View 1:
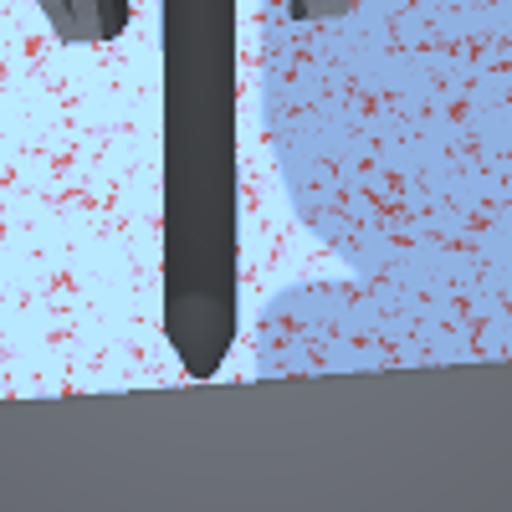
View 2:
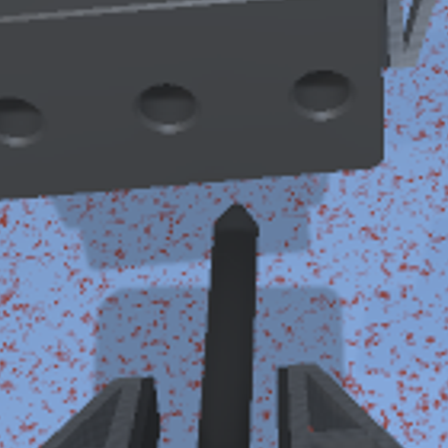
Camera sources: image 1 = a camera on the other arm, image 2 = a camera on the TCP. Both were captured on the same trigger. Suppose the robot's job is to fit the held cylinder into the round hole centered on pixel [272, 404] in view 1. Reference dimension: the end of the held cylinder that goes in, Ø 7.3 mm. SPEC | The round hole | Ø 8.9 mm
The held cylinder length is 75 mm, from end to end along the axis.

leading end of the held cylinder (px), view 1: [202, 377]
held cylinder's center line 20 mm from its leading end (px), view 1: [200, 178]
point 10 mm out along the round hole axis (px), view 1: [265, 292]
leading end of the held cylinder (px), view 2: [237, 207]
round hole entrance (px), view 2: [167, 108]
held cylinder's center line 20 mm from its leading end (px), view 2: [231, 305]
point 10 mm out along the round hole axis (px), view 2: [165, 156]
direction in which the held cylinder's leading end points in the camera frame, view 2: [0.00, -0.76, 0.65]
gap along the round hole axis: 5.1 mm
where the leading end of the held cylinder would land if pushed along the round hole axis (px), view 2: [236, 184]
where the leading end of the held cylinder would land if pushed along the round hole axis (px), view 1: [205, 428]
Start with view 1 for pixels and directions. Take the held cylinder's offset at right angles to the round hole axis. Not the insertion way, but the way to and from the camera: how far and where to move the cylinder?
19.8 mm closer to the camera
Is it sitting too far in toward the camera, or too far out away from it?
Too far out away from it
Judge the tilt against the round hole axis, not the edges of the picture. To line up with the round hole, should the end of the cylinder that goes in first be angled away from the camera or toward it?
toward
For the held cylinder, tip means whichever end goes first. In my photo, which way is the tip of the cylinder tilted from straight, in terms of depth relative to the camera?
Away from the camera
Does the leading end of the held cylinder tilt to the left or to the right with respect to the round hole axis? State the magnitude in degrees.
3° left
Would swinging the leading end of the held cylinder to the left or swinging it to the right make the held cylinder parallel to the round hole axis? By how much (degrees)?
3° right
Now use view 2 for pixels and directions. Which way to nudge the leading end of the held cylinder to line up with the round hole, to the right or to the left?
left
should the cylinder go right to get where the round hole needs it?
no
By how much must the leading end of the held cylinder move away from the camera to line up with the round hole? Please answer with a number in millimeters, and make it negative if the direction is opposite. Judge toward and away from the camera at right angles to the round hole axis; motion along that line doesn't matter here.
-17.4
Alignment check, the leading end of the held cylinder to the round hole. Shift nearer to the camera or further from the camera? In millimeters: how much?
17.4 mm nearer
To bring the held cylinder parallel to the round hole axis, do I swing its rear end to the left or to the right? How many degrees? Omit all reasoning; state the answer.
3° right
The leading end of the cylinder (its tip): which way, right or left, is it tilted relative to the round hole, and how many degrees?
Right, 3°
